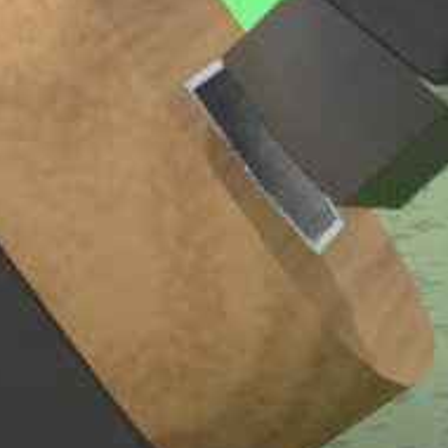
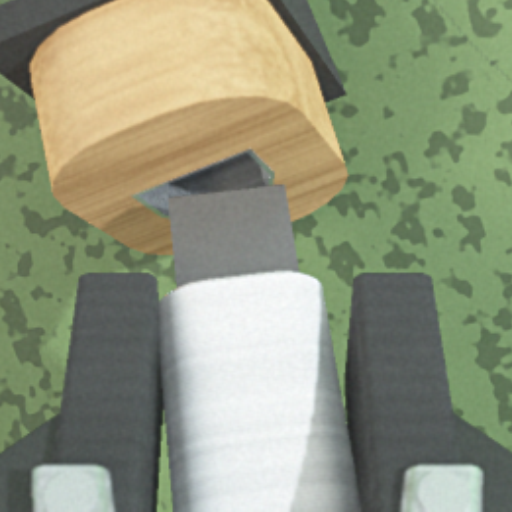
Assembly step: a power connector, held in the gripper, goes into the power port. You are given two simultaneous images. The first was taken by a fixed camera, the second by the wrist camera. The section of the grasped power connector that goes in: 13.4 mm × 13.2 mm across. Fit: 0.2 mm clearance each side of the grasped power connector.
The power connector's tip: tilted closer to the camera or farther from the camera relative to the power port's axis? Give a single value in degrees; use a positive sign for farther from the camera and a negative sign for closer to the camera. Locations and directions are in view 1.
5
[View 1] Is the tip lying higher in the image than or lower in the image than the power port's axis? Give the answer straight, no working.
Lower
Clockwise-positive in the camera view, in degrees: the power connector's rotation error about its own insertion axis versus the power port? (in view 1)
20°
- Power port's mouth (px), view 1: [269, 153]
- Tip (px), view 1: [315, 138]
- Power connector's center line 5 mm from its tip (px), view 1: [364, 91]
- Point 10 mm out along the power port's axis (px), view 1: [382, 72]
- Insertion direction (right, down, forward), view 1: [-0.79, 0.52, 0.33]
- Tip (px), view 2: [227, 216]
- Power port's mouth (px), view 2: [212, 191]
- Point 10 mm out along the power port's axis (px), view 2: [233, 269]
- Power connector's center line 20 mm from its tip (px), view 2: [248, 380]
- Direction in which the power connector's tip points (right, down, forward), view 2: [-0.13, -0.80, 0.59]
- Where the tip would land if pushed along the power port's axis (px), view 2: [221, 191]
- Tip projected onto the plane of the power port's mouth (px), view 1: [279, 163]
